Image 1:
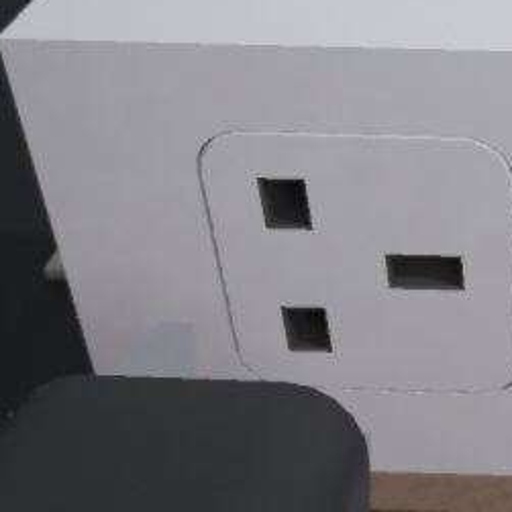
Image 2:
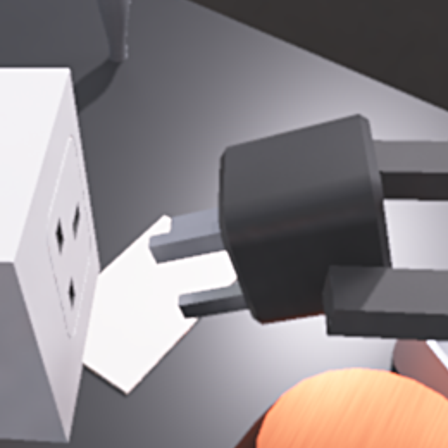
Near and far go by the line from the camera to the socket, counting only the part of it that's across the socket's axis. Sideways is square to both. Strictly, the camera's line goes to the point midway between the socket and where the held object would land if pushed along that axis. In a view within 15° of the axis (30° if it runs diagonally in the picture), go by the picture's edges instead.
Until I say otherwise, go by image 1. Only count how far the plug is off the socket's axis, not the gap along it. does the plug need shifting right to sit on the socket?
yes

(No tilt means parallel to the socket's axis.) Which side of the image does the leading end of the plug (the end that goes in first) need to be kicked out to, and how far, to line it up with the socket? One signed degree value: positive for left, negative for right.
6°

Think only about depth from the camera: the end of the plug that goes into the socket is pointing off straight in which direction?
Away from the camera

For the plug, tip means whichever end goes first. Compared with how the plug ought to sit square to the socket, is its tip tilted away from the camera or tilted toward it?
Away from the camera
